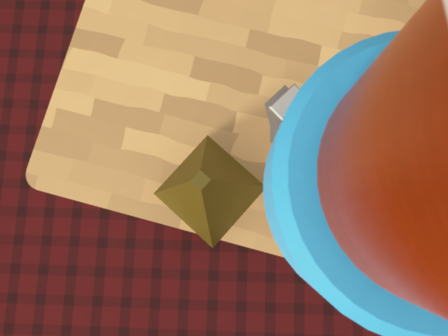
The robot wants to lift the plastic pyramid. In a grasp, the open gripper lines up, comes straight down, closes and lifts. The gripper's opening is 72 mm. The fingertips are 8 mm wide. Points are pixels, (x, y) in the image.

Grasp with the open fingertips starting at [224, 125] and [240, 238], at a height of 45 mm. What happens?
It slips out as the fingers close.
